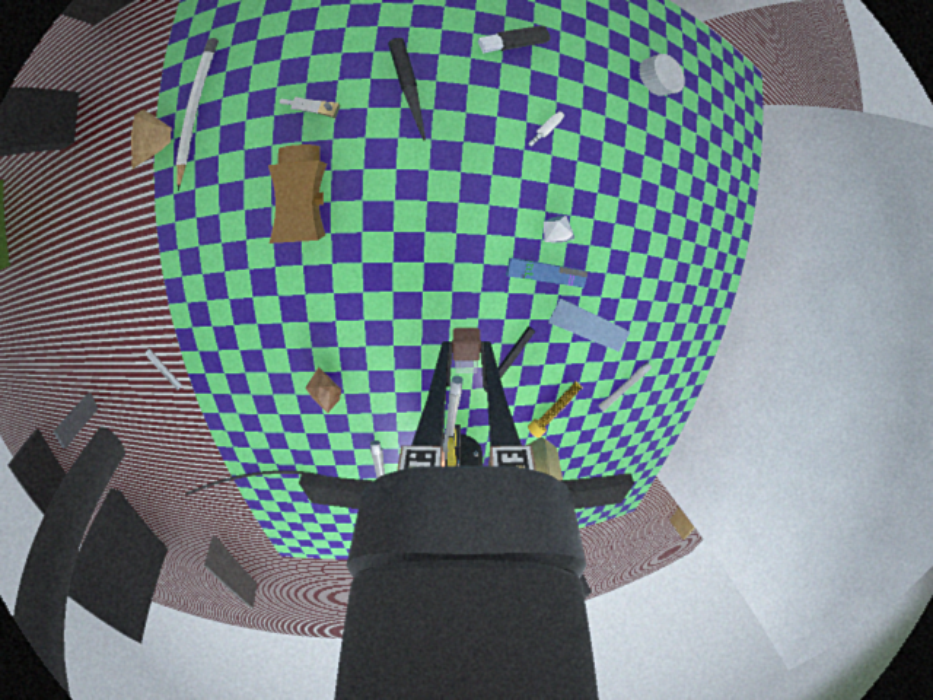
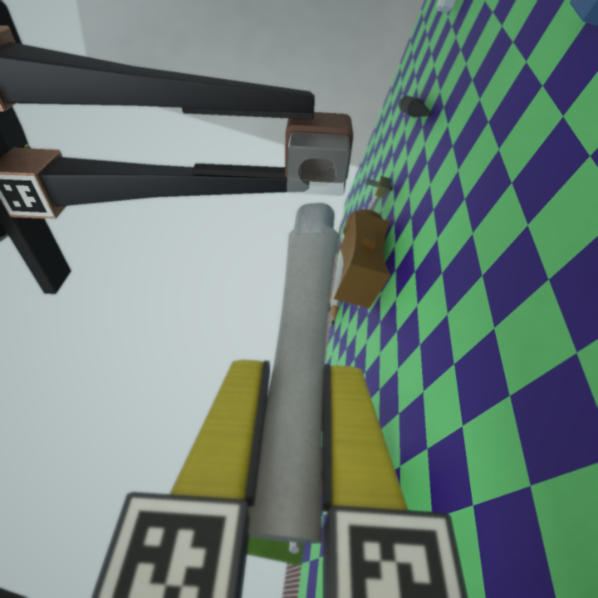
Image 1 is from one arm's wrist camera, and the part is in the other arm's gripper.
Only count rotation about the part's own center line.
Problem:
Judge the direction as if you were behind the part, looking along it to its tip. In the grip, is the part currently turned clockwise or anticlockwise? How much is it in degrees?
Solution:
anticlockwise, 12 deg
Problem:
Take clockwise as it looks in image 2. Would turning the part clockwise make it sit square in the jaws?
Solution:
yes
